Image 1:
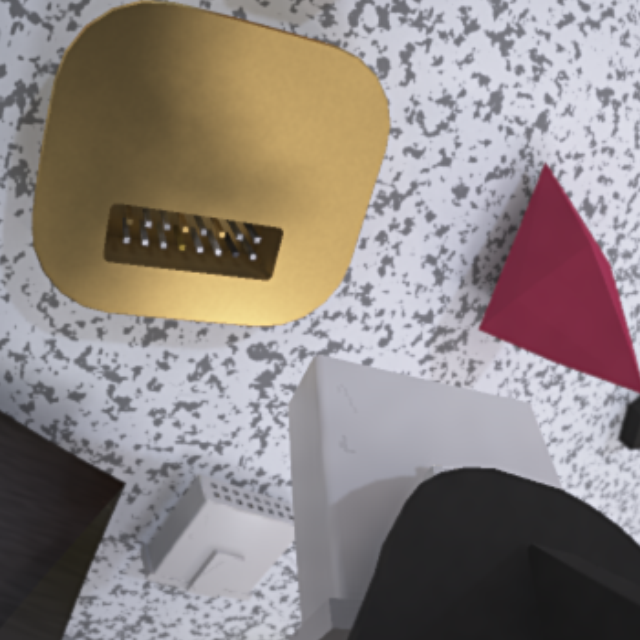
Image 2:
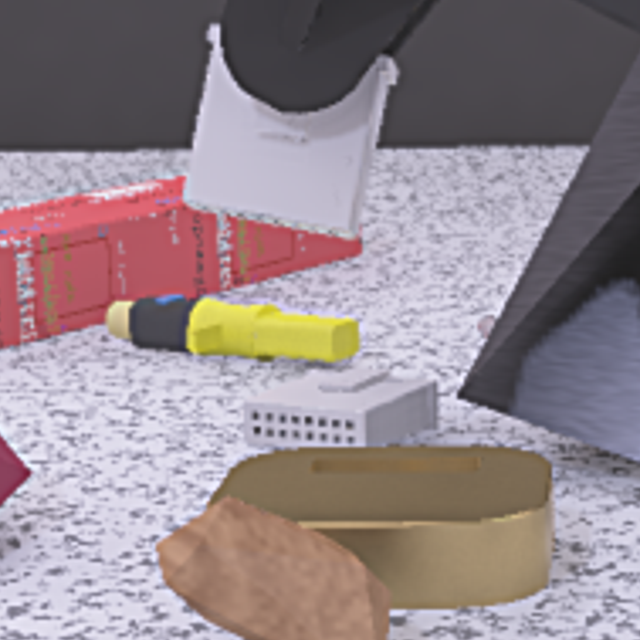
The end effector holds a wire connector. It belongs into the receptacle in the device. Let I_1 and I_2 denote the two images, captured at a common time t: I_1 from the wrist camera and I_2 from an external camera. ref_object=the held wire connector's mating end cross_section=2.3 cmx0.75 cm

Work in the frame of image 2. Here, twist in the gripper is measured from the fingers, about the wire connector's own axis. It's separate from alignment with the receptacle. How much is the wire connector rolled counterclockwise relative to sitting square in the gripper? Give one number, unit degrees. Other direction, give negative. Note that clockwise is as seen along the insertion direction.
-1
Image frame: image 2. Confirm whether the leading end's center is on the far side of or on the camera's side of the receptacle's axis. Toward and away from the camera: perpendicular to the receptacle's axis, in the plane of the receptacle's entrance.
far side
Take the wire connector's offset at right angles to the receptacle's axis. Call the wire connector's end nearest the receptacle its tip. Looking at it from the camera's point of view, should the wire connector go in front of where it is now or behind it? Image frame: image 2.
front
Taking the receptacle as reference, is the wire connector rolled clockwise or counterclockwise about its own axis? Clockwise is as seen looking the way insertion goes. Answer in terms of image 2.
clockwise
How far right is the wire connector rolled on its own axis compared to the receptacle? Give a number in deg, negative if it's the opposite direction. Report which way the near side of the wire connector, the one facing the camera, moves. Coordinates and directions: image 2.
-4
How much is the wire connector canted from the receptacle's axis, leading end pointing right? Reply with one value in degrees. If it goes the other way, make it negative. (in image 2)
-14
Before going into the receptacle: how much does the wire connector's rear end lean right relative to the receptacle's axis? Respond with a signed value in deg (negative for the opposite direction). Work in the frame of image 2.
14
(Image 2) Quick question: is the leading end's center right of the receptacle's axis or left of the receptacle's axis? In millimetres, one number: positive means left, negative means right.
15.6
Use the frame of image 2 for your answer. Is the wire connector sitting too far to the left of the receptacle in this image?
Yes
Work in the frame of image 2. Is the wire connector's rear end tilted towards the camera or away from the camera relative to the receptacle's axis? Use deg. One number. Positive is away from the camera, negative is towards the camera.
15
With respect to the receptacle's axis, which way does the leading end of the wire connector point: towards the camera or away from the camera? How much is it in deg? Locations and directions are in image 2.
15 degrees towards
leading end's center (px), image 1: (415, 404)
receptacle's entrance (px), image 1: (194, 244)
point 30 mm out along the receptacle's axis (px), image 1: (244, 370)
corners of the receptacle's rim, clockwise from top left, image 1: (111, 202), (285, 228), (271, 281), (102, 261)
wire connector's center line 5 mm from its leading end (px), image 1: (425, 447)
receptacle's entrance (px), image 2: (395, 465)
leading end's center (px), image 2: (269, 220)
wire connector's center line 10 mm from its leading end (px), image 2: (284, 147)
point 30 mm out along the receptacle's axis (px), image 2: (388, 247)
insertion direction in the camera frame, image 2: [0.02, 0.97, 0.25]
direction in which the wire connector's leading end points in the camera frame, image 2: [-0.20, 0.98, -0.02]
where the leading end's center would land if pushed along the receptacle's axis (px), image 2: (281, 464)
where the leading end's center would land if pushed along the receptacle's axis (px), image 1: (304, 264)
